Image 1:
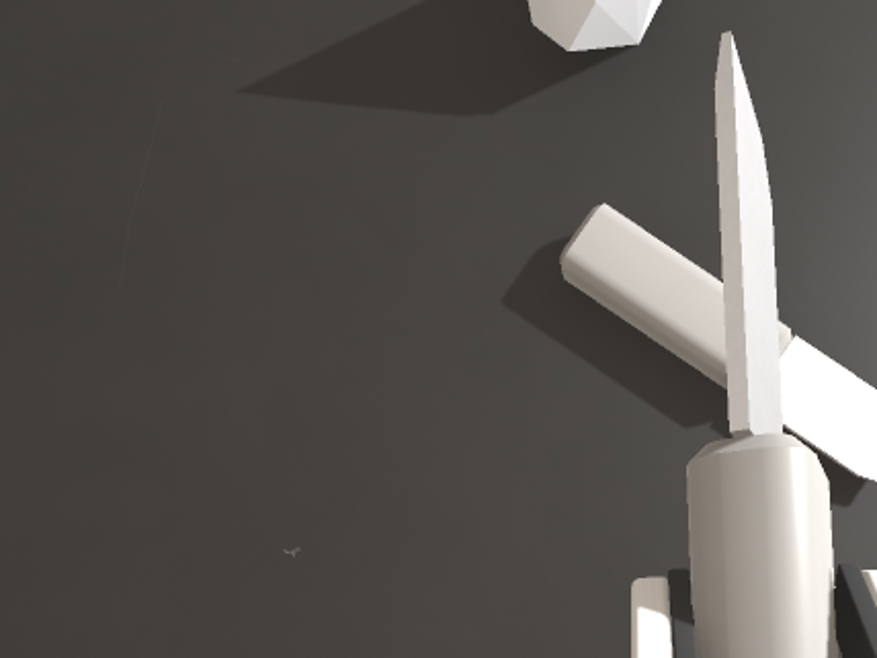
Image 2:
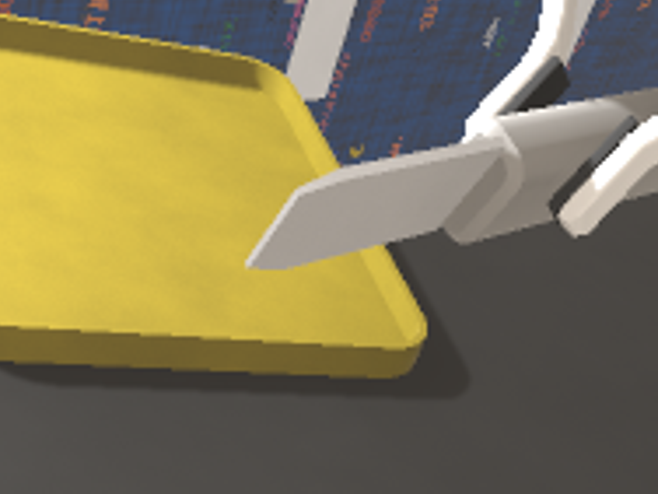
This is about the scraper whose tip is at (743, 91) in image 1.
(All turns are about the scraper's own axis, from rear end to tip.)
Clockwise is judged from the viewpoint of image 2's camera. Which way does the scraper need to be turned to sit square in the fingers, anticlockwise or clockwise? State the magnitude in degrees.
19° anticlockwise
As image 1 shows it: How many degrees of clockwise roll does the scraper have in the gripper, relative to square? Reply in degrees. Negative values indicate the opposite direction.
-19
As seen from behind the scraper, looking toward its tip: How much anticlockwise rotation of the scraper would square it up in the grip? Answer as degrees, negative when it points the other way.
-19
